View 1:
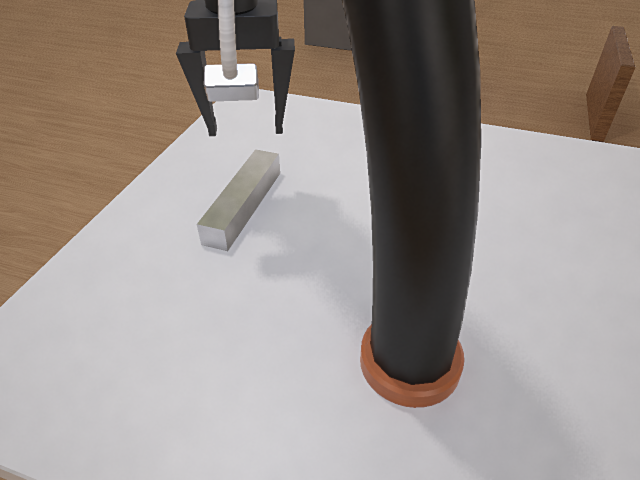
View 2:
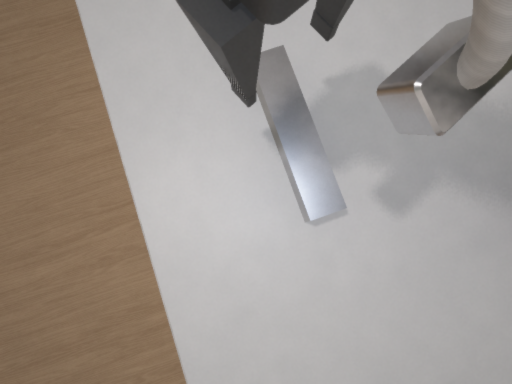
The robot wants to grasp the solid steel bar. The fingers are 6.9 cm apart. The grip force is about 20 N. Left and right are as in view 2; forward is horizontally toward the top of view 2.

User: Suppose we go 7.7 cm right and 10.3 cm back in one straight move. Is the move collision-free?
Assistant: Yes
